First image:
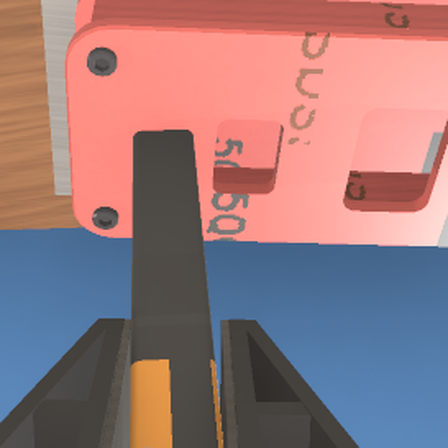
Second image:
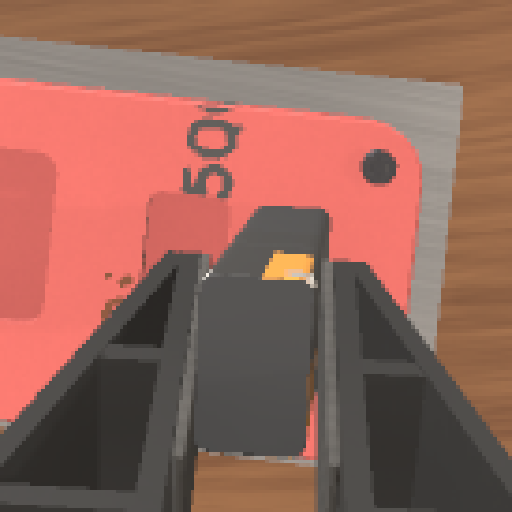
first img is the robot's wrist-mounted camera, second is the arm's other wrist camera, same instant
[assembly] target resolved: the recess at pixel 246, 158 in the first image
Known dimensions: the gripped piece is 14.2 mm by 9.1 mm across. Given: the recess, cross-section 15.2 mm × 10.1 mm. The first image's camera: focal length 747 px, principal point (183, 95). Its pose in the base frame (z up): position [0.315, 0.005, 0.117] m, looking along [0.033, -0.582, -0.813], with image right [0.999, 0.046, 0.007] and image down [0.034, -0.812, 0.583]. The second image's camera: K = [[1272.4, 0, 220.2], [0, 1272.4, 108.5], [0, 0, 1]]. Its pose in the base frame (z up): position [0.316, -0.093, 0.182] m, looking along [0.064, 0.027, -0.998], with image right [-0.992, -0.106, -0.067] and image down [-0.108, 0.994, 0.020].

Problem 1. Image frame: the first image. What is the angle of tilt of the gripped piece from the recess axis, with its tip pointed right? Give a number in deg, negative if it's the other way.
-2
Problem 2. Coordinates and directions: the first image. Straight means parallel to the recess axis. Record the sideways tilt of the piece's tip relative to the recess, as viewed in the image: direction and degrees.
Left, 2°
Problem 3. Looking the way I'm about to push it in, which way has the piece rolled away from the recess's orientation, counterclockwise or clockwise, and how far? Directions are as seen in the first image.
Counterclockwise, 3°.
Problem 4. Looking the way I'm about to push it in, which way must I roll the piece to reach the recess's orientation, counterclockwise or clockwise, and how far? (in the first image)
Clockwise, 3°.
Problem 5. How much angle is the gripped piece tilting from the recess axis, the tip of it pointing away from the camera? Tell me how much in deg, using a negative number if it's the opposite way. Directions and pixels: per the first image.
0
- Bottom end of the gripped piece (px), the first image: (164, 165)
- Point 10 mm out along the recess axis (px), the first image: (252, 203)
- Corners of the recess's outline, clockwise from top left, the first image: (218, 118), (285, 120), (273, 195), (211, 193)
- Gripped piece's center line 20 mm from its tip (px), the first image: (168, 264)
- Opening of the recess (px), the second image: (184, 256)
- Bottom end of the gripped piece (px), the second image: (289, 265)
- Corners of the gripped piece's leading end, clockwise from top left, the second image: (255, 204), (331, 208), (324, 326), (249, 321)
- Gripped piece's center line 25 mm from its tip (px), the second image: (276, 302)
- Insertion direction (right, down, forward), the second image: [0.07, -0.02, 1.00]
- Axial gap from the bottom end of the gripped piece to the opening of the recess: 2 mm
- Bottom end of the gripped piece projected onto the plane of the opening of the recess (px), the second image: (290, 263)
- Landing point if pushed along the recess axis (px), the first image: (164, 159)
